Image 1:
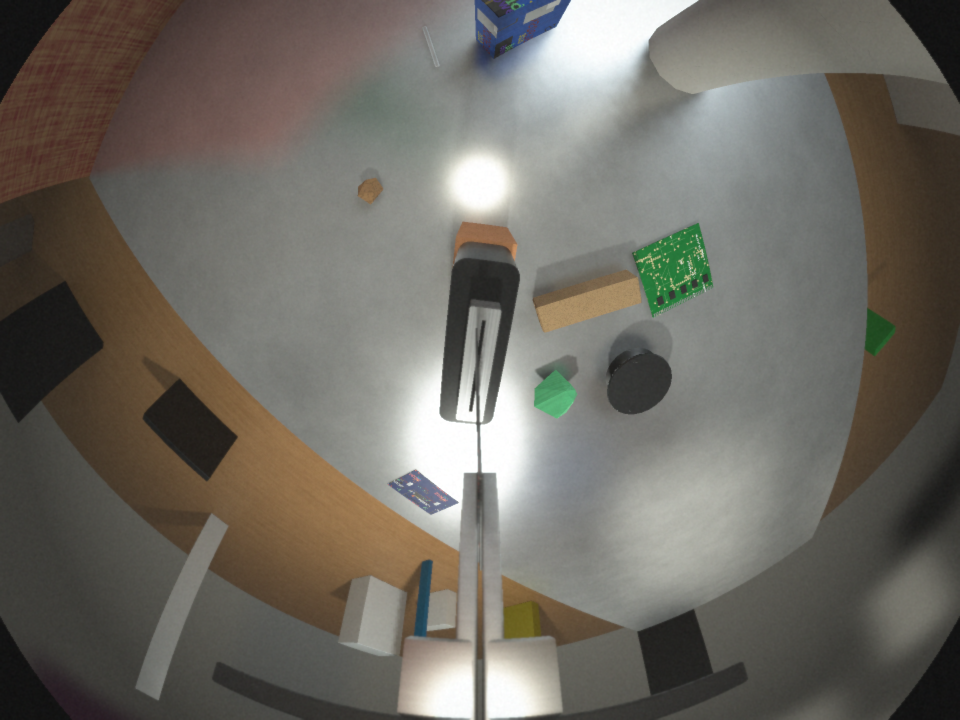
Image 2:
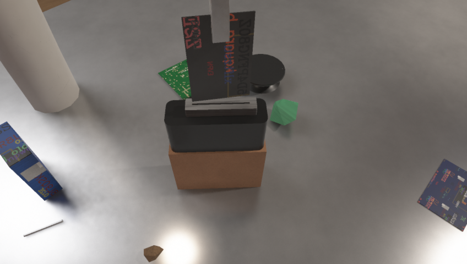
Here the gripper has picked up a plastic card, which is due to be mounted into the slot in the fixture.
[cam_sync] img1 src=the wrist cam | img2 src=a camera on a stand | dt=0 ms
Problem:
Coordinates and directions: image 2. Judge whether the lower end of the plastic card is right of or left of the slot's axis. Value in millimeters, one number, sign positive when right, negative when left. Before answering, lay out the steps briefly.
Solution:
Leading end at (221, 98), slot at (221, 103)
Gap along the axis ≈ 7.1 mm
Pushed straight in, it lands at (221, 103)
Its miss has a component of 0.1 px right
Scale that way ≈ 1.05 px/mm
Offset = 0.1 / 1.05 = 0.1 mm
Answer: 0.1

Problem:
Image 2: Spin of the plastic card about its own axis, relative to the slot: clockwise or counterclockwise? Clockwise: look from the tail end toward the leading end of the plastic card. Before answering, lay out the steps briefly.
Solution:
Across its leading end, its midline runs from (193, 101) to (247, 95)
Matched to the slot, that would run from (193, 98) to (248, 97)
So it's rolled about 7° counterclockwise
Answer: Counterclockwise
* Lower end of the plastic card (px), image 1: (476, 377)
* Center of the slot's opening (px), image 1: (476, 370)
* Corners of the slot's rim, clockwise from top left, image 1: (481, 321), (485, 322), (472, 411), (468, 411)
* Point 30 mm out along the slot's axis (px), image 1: (476, 406)
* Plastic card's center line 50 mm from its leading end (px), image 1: (478, 451)
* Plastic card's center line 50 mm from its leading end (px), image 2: (219, 54)
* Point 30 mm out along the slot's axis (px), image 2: (220, 80)
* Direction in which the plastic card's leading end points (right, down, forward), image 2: [-0.01, 0.63, 0.78]
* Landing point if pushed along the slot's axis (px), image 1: (476, 370)

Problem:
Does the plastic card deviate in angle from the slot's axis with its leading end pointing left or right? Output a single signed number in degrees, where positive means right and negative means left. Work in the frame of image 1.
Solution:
-1
